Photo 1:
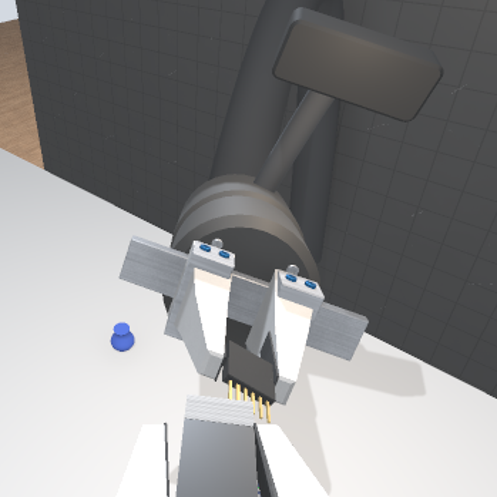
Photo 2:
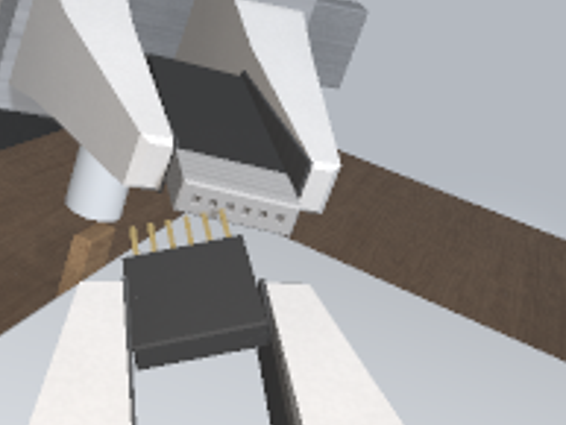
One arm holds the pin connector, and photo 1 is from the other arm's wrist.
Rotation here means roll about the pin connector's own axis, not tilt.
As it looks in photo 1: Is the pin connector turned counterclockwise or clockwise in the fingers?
Clockwise

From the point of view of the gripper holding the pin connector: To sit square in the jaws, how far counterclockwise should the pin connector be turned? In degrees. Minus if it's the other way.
-13
